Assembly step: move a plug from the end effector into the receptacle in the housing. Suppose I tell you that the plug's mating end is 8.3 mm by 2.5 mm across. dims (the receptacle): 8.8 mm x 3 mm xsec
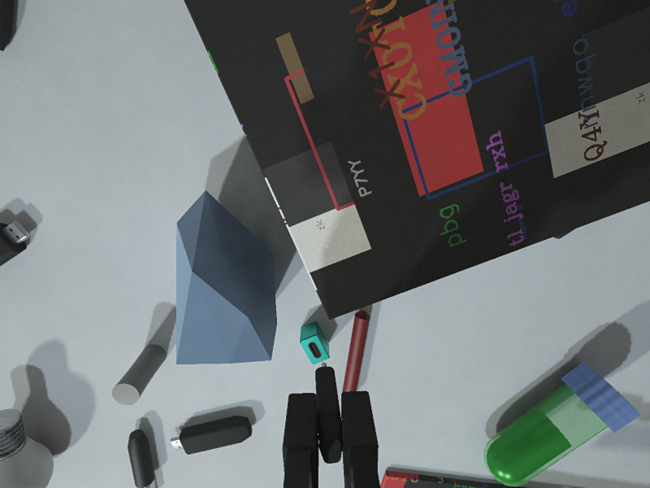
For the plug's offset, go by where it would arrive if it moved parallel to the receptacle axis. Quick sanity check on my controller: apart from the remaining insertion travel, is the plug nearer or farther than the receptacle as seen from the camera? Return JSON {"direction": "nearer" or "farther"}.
{"direction": "farther"}
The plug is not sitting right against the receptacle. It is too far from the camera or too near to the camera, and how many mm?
Too far from the camera, by 3.3 mm.
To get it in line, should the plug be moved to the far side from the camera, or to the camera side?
To the camera side, 3.3 mm.
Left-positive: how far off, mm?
-4.2 mm
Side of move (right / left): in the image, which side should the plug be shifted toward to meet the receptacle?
Left
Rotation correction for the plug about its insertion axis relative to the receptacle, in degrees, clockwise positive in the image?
-23
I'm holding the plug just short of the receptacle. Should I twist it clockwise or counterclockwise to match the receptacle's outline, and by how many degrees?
Counterclockwise, 23 degrees.
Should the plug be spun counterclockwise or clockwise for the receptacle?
Counterclockwise
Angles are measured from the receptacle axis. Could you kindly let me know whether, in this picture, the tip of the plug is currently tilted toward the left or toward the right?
The tip is tilted toward the left.
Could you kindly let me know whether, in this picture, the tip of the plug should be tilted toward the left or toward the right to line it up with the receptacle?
The tip should be tilted toward the right.
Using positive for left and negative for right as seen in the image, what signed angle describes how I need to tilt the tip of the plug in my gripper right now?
-2°
